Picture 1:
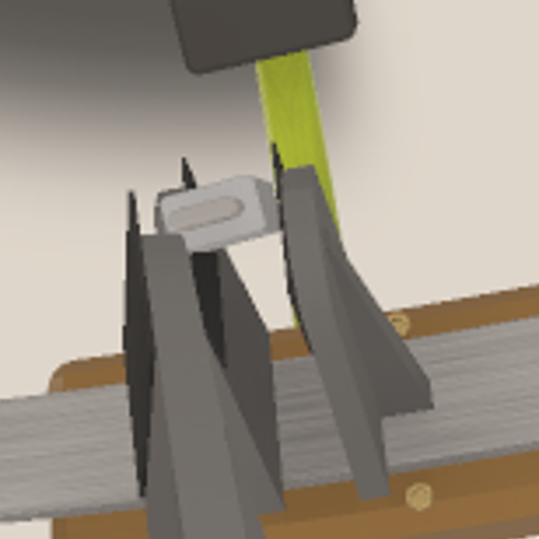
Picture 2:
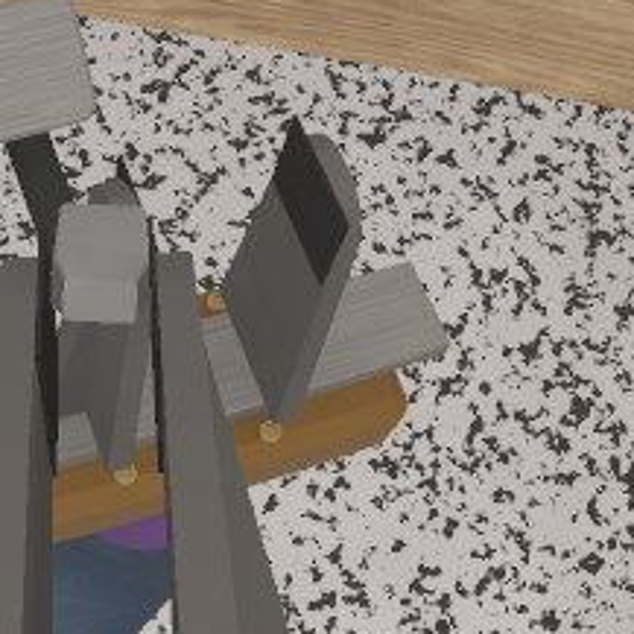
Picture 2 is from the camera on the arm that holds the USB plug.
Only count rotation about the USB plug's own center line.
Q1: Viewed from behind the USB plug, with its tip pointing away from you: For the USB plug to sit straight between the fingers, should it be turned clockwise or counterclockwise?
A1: Counterclockwise
